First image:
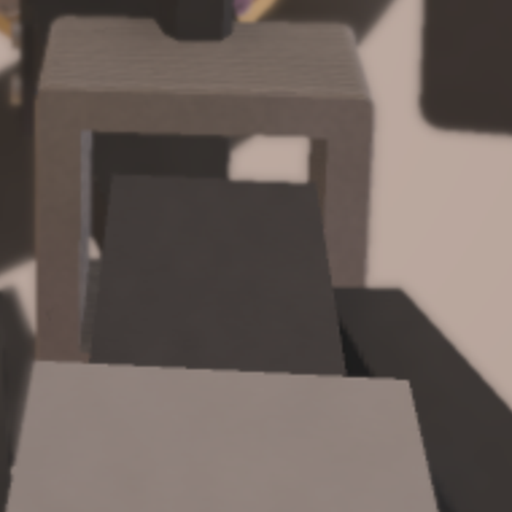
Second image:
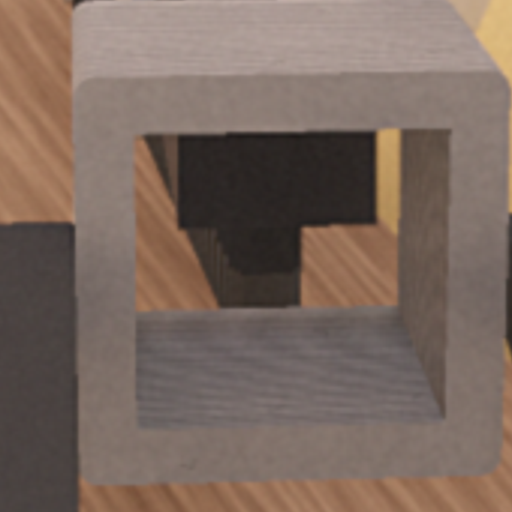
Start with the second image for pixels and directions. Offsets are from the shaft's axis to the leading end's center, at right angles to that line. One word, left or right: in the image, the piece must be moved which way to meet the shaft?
right
